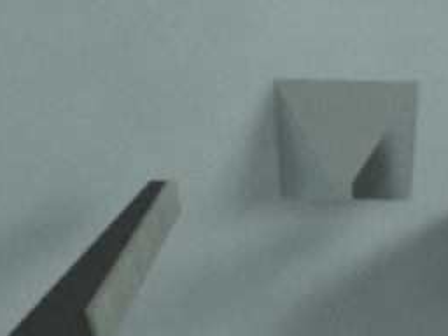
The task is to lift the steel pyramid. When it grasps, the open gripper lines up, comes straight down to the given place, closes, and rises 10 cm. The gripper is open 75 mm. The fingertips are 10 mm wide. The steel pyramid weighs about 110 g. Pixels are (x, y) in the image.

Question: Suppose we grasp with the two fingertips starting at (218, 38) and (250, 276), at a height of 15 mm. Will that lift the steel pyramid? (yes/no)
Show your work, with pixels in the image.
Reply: Way in: clear.
Between the pads: nothing. They close 15 mm to the side of it.
Answer: no
